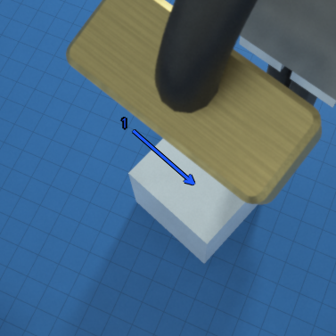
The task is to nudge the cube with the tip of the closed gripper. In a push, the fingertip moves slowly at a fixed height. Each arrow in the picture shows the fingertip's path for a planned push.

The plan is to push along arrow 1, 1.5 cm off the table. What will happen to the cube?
It slides along with almost no turn.
